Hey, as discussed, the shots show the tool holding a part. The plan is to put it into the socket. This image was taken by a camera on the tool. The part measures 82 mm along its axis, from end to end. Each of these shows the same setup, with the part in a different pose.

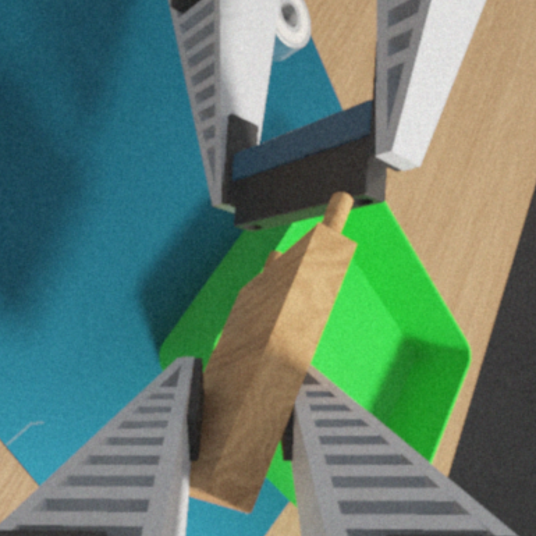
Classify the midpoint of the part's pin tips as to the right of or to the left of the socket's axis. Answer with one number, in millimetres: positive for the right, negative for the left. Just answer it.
+1.9

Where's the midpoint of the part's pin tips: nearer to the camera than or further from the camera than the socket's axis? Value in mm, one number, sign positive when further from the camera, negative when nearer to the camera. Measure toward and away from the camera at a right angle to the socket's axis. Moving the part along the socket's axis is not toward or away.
-1.6

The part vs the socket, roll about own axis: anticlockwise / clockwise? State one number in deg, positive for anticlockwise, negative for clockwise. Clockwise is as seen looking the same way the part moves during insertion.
+26

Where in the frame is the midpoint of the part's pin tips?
(306, 229)

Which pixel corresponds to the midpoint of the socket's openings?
(301, 215)

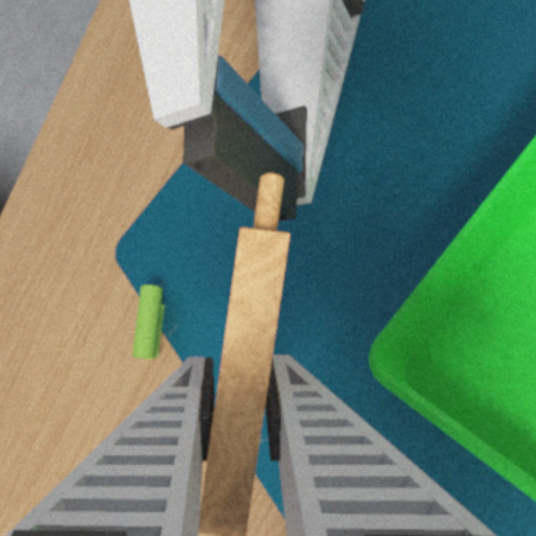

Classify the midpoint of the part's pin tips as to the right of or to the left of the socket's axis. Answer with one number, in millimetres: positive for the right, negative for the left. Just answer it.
+6.0

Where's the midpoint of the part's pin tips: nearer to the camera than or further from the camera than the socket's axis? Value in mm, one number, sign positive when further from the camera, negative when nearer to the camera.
-3.0

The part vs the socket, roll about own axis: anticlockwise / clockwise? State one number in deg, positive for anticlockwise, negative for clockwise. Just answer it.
-29

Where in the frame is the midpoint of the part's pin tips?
(268, 202)

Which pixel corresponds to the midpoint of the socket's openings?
(246, 194)

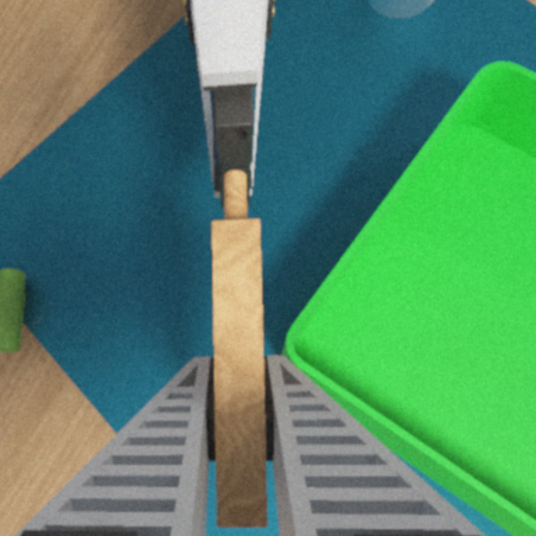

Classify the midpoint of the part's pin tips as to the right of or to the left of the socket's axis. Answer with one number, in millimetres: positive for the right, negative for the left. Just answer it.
0.0

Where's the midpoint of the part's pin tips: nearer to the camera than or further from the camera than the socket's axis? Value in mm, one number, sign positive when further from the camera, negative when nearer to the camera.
0.0

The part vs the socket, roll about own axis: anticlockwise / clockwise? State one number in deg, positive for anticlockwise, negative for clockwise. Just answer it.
0

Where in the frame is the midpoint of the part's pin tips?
(235, 207)

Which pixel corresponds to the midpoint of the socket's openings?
(234, 173)

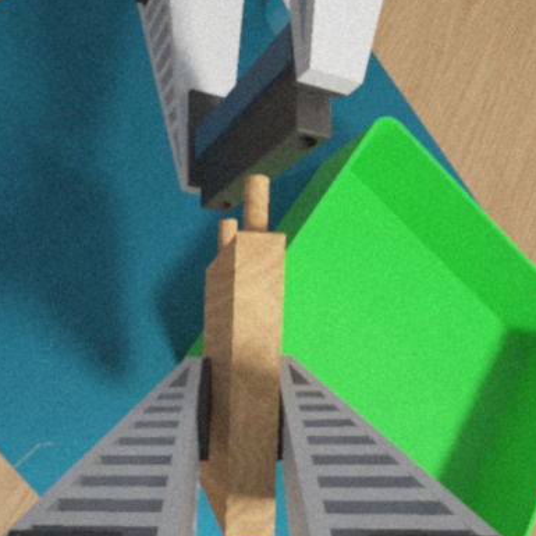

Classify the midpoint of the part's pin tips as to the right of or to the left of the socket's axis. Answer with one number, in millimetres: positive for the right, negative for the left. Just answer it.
-4.0

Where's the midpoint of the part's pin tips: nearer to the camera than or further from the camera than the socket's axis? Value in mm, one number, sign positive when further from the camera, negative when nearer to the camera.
+7.1

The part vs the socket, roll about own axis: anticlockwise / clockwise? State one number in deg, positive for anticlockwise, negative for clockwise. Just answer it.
+18

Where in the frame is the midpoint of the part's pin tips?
(240, 201)

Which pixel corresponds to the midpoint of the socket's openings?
(255, 178)

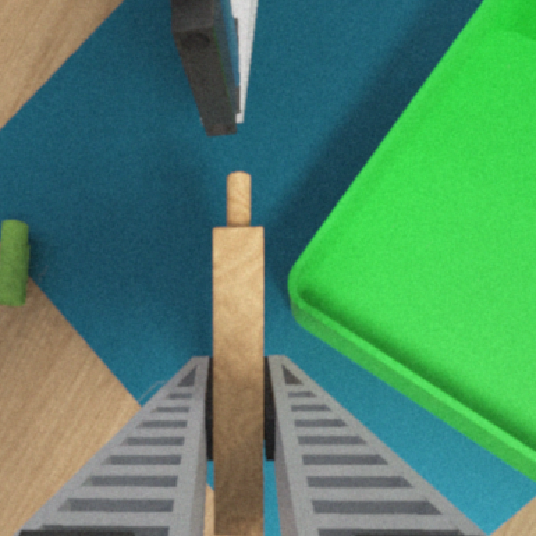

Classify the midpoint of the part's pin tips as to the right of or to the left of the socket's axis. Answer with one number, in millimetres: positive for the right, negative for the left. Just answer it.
+7.1

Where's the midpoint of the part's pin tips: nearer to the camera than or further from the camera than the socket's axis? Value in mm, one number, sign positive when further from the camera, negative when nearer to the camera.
+10.5

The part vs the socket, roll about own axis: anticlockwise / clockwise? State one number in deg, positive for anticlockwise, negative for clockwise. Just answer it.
-5

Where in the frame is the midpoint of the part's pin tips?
(239, 202)

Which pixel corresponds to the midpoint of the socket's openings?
(209, 91)

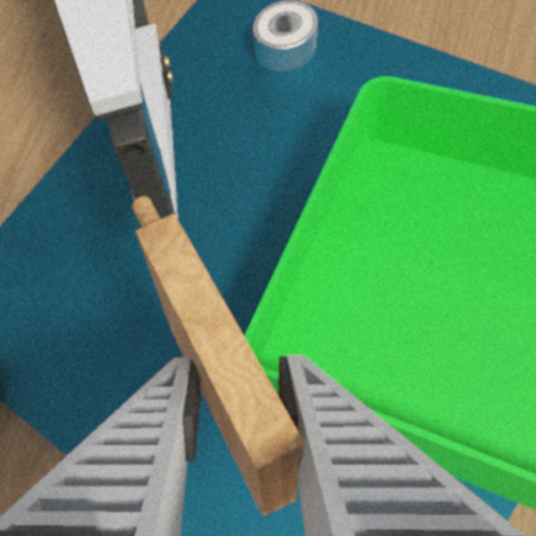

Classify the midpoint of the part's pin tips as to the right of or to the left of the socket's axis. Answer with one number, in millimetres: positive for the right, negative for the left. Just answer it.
-1.4

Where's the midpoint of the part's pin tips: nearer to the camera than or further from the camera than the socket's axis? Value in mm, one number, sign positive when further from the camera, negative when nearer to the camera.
+5.8

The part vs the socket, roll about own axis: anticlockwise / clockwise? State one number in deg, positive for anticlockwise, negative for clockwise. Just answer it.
-2

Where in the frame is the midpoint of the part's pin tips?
(155, 248)

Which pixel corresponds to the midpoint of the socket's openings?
(148, 194)

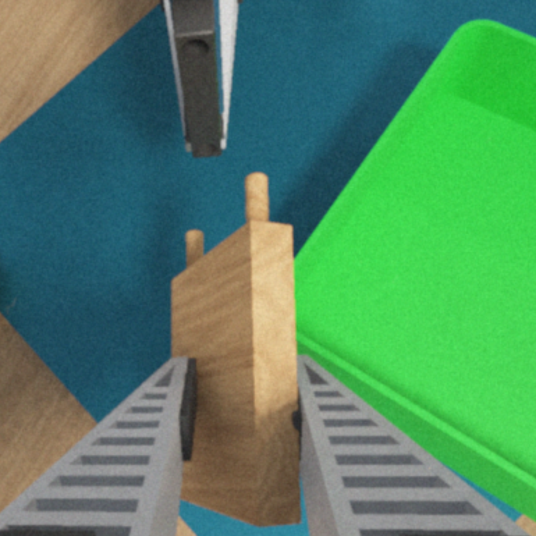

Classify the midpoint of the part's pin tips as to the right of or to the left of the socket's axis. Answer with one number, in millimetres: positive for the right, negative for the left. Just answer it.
+4.2

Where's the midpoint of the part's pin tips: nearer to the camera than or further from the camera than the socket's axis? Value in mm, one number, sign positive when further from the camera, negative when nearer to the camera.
+12.9

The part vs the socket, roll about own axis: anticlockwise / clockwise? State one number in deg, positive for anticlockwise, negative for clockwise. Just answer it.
-27

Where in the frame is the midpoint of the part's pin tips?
(221, 208)

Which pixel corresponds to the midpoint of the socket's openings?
(201, 106)

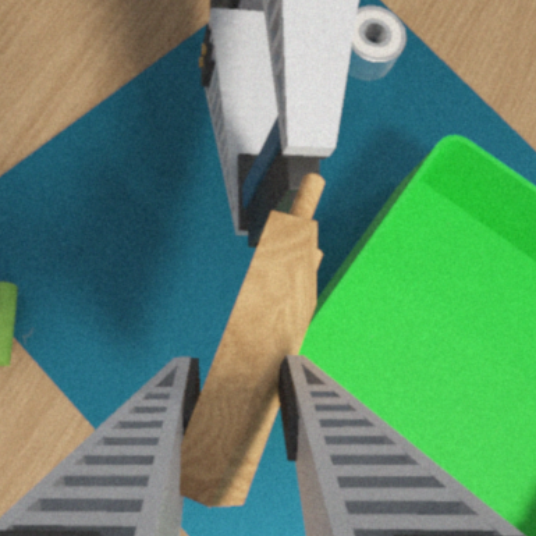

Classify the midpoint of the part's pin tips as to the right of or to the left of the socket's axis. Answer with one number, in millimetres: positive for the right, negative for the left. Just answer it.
+10.4

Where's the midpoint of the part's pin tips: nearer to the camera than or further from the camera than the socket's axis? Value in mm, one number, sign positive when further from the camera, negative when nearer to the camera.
-17.5

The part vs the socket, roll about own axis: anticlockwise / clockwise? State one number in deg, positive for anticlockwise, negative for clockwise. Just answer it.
+21

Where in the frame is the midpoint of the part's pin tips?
(314, 219)

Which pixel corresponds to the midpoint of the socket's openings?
(279, 223)
